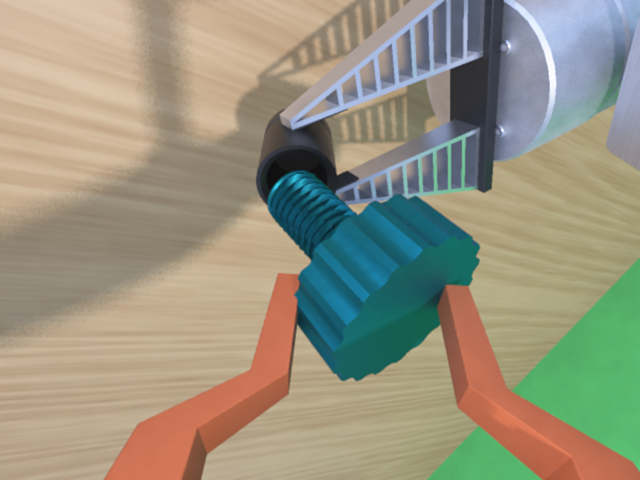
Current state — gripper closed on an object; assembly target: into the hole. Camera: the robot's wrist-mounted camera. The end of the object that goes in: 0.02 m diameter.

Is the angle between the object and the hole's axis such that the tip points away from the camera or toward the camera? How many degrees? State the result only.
toward, 5°
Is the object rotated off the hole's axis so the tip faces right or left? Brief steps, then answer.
Tip at (292, 195)
50 mm back along its center line: (392, 295)
If it were straight, that would be at (286, 305)
The difference has a component of 108.9 px right
At about 4.04 px/mm, that's 108.9 / 4.04 = 27.0 mm
Its rear end leans asin(27.0 / 50) = 33° that way, so its tip points left
Answer: left
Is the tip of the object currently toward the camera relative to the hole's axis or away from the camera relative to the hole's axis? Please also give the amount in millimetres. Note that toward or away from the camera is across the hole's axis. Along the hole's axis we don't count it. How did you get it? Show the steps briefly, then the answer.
Tip at (292, 195), hole at (297, 183)
Gap along the axis ≈ 5.5 mm
Pushed straight in, it lands at (292, 186)
Its miss has a component of 3.9 px away from the camera
Scale that way ≈ 2.57 px/mm
Offset = 3.9 / 2.57 = 1.5 mm
Answer: away, 1.5 mm
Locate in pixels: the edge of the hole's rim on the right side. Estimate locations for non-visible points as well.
(327, 184)
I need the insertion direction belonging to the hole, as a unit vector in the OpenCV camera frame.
[-0.03, -0.60, 0.80]
